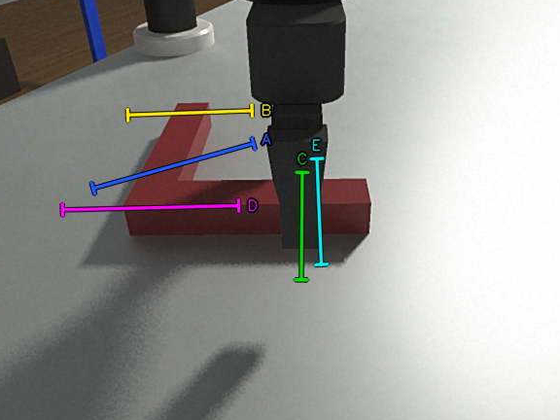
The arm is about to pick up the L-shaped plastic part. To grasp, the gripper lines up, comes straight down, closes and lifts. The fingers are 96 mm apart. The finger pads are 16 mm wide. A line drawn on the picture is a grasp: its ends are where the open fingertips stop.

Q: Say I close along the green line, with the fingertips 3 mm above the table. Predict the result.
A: It's held firmly, and lifts cleanly.
